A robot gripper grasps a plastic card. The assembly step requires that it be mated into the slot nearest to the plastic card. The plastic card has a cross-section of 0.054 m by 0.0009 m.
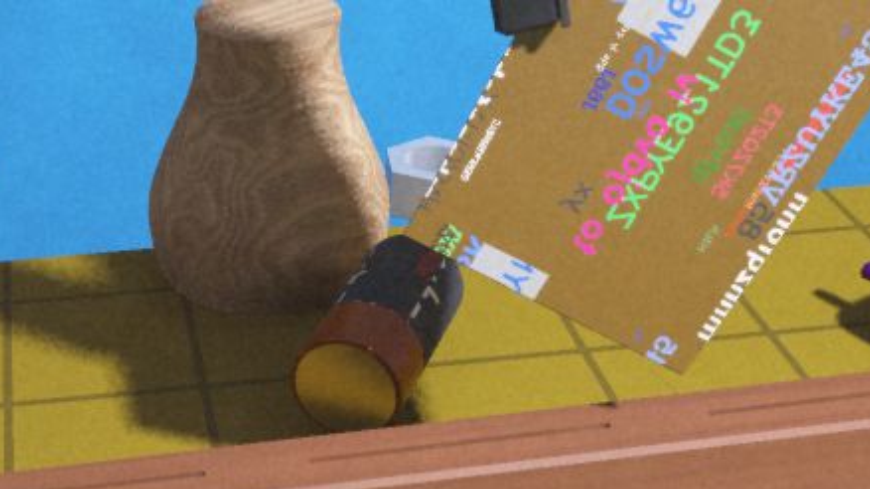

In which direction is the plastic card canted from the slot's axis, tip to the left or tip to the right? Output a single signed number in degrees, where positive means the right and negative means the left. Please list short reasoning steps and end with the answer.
Tip at (544, 305)
50 mm back along its center line: (724, 21)
If it were straight, that would be at (589, 3)
The difference has a component of 144.3 px to the right
At about 7.05 px/mm, that's 144.3 / 7.05 = 20.5 mm
Its tail end leans asin(20.5 / 50) = 24° that way, so its tip points to the left
Answer: -24
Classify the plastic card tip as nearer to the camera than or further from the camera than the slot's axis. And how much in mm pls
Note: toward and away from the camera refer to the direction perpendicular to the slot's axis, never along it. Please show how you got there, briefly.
Tip at (544, 305), slot at (461, 442)
Gap along the axis ≈ 24.2 mm
Pushed straight in, it lands at (527, 423)
Its miss has a component of 26.6 px further from the camera
Scale that way ≈ 3.31 px/mm
Offset = 26.6 / 3.31 = 8.0 mm
Answer: 8.0 mm further
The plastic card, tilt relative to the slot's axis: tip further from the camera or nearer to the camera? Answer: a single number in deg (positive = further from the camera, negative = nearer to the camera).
-17
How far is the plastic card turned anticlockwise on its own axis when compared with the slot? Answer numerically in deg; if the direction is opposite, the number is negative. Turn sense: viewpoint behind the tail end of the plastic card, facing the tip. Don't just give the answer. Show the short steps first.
Across its tip, its midline runs from (410, 238) to (675, 371)
Matched to the slot, that would run from (418, 252) to (661, 354)
So it's rolled about 15° clockwise
Answer: -15
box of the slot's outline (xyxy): [313, 423, 606, 462]
